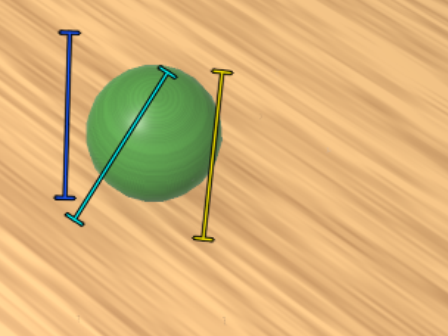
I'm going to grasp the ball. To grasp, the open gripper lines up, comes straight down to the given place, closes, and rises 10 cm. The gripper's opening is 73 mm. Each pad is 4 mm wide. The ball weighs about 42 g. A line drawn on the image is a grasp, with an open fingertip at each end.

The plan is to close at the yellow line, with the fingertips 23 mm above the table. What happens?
It slips out as the fingers close.
